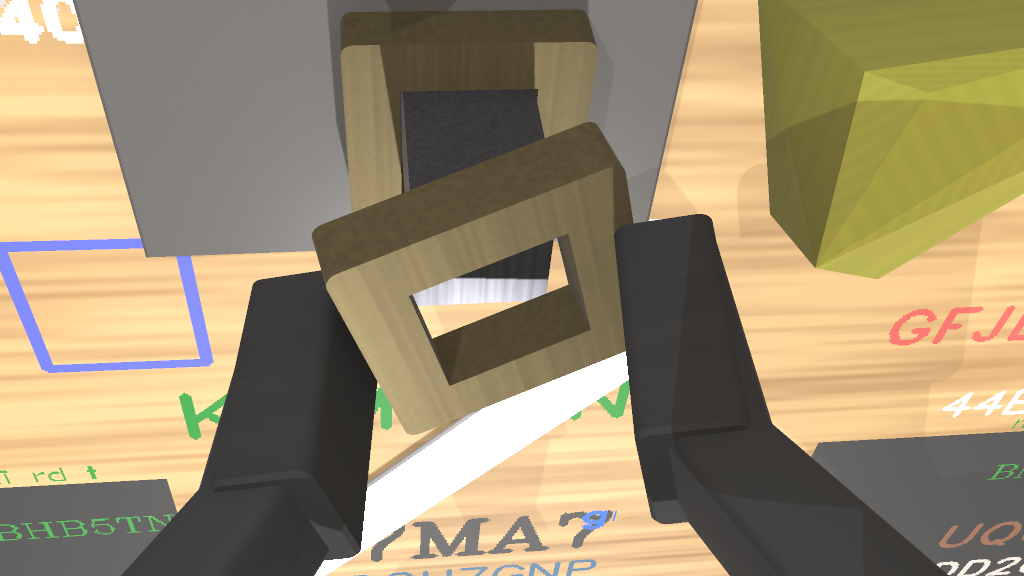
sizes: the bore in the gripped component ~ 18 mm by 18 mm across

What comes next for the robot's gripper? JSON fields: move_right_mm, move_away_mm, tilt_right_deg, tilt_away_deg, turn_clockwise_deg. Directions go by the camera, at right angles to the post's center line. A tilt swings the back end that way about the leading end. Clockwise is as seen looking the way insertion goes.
{"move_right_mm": -0.2, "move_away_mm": 3.7, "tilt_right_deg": -12, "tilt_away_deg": -1, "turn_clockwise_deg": 15}

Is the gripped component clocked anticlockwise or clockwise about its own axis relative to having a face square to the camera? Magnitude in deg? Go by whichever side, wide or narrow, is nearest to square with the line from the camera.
clockwise, 3°
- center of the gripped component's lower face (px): (485, 266)
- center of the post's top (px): (482, 257)
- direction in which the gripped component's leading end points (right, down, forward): [-0.32, -0.71, 0.63]
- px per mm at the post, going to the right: 8.2
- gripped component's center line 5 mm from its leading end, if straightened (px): (489, 299)
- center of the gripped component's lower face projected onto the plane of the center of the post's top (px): (481, 235)
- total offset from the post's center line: 0.004 m
